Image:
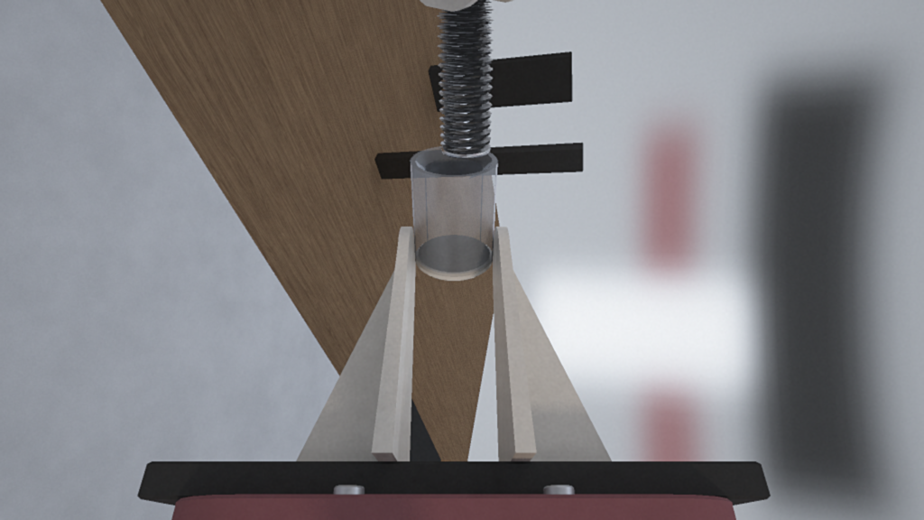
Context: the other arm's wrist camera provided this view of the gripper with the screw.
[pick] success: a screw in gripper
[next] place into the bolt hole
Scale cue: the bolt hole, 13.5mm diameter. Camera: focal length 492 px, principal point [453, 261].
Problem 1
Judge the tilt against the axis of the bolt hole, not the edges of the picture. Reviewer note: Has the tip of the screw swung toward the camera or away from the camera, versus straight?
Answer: The tip has swung 2.1° toward the camera.
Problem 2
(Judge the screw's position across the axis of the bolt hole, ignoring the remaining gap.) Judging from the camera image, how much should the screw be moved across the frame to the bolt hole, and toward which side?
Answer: 3 mm toward the left
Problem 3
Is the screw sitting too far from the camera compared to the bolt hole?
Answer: Yes
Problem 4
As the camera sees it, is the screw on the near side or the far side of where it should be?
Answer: the far side
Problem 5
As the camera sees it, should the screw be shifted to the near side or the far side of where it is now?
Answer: the near side
